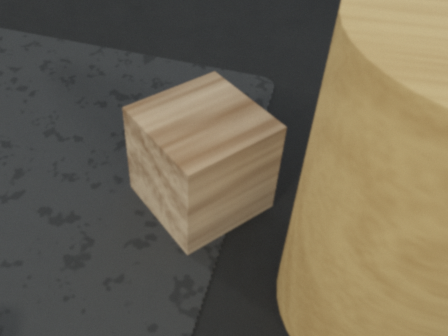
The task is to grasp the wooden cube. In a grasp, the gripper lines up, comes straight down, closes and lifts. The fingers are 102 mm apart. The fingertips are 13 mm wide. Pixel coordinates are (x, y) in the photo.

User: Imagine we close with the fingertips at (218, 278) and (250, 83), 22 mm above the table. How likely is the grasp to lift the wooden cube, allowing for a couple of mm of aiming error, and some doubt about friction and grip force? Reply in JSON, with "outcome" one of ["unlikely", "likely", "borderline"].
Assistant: {"outcome": "unlikely"}
